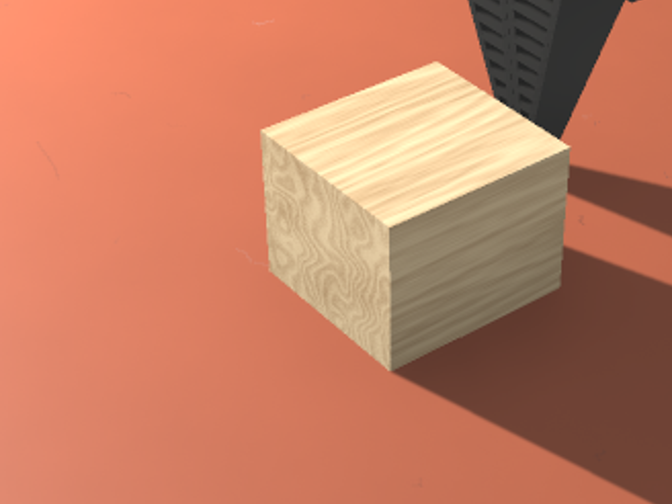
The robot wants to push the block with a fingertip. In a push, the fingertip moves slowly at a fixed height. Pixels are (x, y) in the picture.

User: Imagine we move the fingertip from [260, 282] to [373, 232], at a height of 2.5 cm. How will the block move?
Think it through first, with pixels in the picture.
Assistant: In the picture, it goes mostly right.
The center of mass is at [414, 211].
The push's line passes through the center of mass.
Pushing right, through the center of mass, slides it with almost no turn.
Answer: It slides along with almost no turn.
